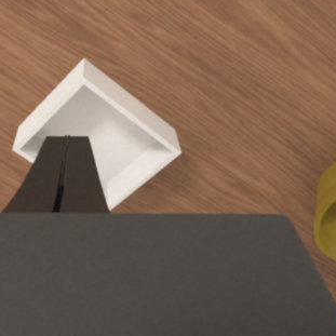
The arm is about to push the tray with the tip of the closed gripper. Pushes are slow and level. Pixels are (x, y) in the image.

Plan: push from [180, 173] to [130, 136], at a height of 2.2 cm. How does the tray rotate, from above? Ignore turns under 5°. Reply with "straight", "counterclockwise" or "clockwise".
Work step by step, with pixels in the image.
In the image, it goes mostly left.
The center of mass is at [96, 135]. Projected to the push's height, it's at [96, 143].
The push's line passes above the center of mass.
Pushing left, above the center of mass, turns it counterclockwise.
Answer: counterclockwise
